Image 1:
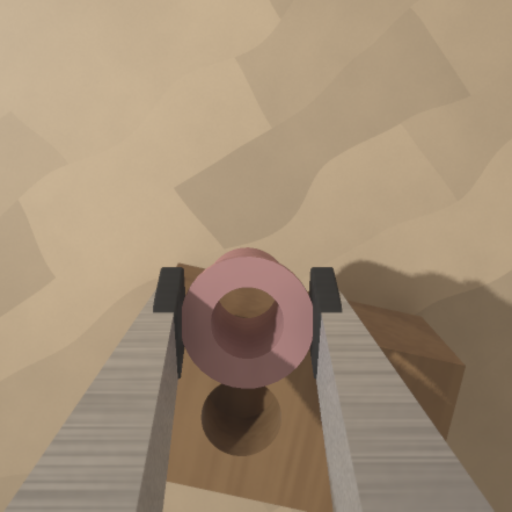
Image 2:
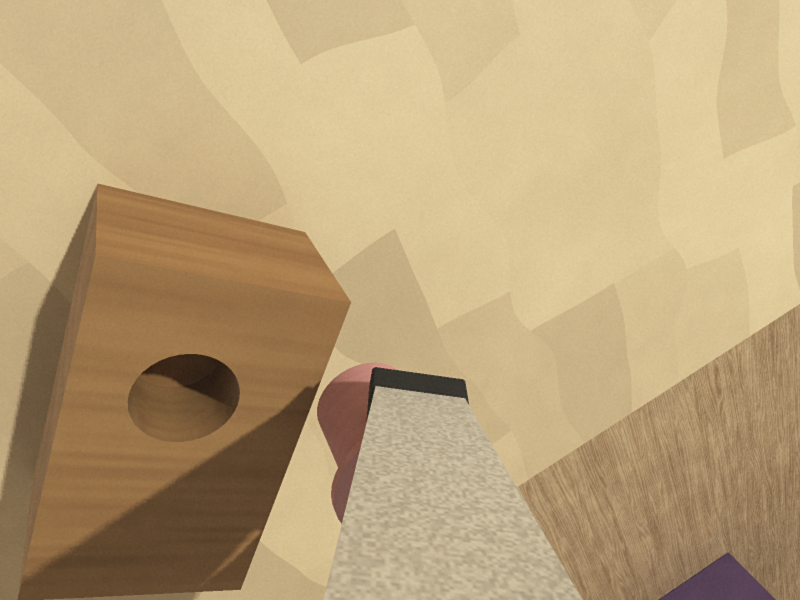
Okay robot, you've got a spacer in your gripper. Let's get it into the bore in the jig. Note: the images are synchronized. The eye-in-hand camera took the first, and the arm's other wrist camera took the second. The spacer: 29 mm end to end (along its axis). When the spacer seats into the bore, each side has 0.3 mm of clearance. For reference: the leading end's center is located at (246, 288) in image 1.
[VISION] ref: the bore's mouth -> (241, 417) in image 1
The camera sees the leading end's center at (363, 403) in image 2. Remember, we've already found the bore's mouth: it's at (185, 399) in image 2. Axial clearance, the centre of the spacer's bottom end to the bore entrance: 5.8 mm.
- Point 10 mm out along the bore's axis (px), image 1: (241, 435)
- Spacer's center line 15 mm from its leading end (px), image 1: (247, 304)
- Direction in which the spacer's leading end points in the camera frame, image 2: [-0.37, -0.46, 0.81]
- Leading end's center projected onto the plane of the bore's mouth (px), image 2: (356, 390)
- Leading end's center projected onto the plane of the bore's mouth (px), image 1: (246, 282)
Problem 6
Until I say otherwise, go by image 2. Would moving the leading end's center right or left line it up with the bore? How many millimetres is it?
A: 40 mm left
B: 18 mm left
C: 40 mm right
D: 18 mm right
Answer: A
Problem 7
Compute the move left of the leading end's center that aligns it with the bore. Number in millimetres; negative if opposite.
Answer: +40
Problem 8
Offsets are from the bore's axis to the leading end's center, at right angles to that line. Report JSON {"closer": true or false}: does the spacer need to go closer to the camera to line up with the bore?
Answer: {"closer": true}
